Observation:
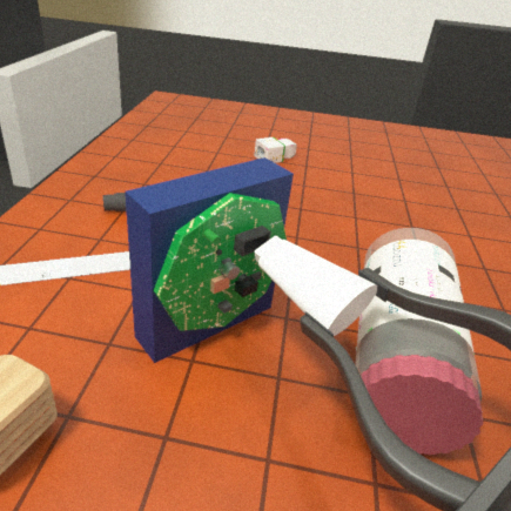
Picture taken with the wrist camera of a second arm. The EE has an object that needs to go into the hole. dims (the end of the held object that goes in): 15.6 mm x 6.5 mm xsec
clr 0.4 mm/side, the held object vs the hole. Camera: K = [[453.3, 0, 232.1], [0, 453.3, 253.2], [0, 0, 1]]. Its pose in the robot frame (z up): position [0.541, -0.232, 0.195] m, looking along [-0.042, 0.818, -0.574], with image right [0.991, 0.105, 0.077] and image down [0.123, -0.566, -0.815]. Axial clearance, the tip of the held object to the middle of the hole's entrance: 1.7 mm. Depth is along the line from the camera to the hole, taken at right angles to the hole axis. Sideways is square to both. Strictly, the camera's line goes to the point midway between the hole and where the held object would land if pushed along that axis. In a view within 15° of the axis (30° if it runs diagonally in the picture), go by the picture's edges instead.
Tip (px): (265, 247)
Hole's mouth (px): (256, 243)
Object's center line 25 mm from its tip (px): (299, 272)
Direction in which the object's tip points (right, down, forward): [-0.64, -0.50, 0.58]
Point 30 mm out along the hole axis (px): (295, 273)
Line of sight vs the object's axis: 57°
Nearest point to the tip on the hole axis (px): (258, 245)
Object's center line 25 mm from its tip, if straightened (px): (297, 272)
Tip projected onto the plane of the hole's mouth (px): (263, 246)

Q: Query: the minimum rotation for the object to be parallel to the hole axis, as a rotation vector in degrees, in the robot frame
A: [-1, -1, -3]

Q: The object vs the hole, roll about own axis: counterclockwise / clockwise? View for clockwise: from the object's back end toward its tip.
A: Counterclockwise

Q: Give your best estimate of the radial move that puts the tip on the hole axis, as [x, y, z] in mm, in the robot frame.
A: [-3.8, -3.5, 3.1]

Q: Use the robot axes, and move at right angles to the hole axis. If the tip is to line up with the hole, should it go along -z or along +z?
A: +z

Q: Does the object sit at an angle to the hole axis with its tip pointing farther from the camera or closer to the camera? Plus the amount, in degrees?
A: 3° closer

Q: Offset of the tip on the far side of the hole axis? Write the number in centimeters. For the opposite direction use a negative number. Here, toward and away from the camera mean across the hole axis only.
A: 0.59

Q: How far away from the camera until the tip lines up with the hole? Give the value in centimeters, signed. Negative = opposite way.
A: -0.59

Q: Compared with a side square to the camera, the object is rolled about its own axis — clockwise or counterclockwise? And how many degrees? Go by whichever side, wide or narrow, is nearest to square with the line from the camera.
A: 30° clockwise
